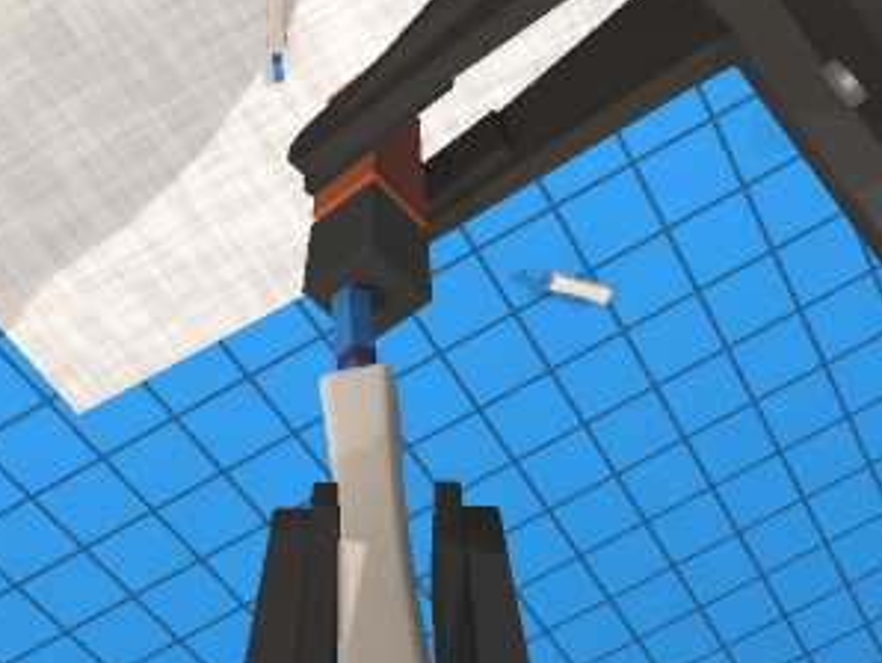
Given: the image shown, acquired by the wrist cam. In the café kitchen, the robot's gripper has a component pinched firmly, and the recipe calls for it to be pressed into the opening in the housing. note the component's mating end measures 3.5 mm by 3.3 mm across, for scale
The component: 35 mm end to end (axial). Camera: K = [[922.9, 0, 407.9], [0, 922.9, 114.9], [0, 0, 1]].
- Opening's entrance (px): (367, 299)
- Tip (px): (350, 297)
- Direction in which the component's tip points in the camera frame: [-0.12, -0.57, 0.81]
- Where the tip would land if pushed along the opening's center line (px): (351, 282)

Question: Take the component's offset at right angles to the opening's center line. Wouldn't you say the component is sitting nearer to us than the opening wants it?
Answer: Yes

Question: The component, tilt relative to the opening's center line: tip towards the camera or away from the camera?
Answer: Towards

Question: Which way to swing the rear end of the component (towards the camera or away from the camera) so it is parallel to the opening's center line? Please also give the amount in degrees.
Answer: Towards, 8 deg

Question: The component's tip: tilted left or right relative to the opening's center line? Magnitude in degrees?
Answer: Left, 6 deg
